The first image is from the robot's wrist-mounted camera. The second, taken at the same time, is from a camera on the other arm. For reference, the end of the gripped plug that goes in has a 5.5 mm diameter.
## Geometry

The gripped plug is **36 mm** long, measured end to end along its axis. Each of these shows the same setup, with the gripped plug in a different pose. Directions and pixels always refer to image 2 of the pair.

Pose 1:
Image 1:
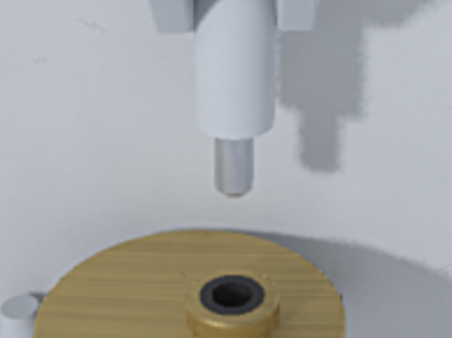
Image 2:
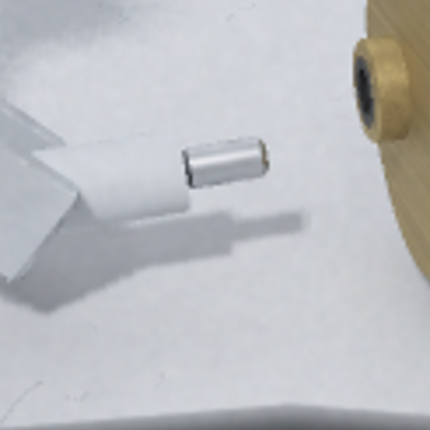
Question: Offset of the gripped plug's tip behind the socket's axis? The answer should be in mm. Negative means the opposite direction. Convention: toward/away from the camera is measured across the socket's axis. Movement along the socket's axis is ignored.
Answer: +3
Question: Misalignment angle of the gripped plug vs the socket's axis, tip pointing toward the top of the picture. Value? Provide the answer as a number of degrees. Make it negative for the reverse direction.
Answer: +1
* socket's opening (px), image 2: [364, 92]
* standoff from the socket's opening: 14 mm

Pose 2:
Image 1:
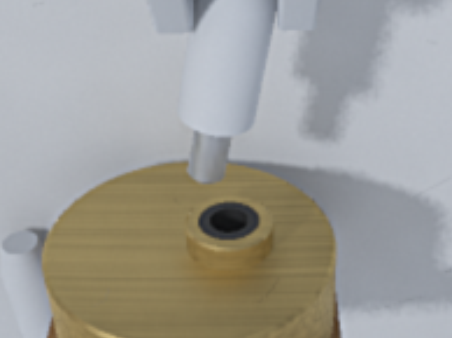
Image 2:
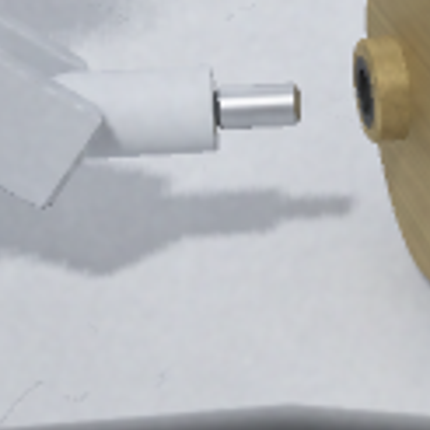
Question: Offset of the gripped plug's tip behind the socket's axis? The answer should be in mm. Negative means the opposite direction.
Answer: -3
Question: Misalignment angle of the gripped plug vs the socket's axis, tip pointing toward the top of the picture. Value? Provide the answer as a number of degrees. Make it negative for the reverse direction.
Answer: -5
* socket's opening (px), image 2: [364, 92]
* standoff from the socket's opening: 9 mm

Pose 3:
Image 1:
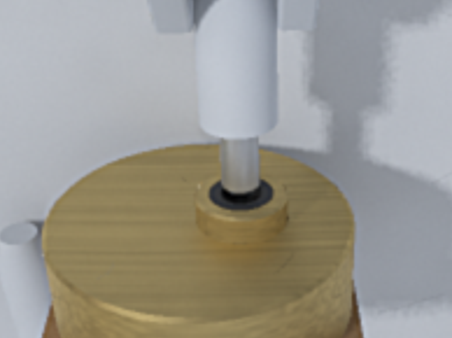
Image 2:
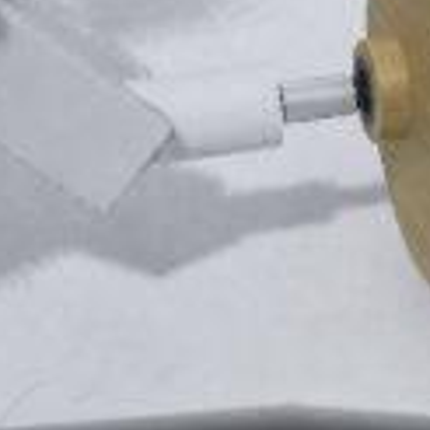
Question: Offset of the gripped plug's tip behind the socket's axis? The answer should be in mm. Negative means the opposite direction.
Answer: 0
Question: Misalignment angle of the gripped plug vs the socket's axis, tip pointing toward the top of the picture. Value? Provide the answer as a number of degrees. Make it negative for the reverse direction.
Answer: 0
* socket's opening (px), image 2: [364, 92]
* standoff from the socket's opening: 1 mm

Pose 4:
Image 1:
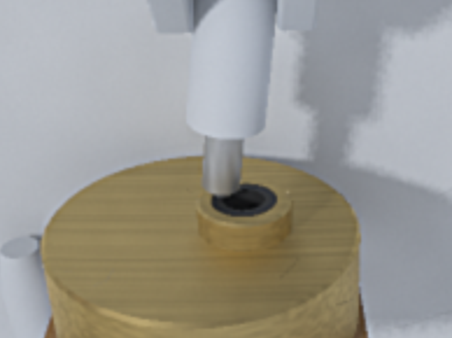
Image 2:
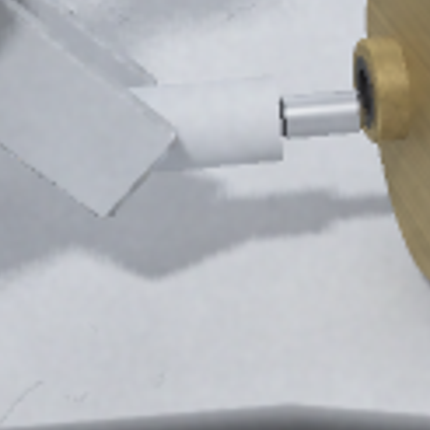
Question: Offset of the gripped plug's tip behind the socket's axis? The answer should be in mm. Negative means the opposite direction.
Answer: -3
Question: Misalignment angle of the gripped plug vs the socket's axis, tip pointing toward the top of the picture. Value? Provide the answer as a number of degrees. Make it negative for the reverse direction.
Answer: -3
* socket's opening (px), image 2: [364, 92]
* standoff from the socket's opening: 1 mm
